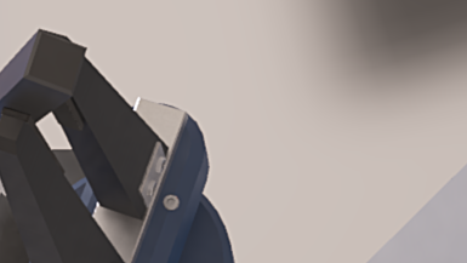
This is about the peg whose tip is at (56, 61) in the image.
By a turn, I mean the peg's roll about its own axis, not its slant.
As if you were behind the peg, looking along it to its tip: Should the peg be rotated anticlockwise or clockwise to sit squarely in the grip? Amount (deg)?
anticlockwise, 5°
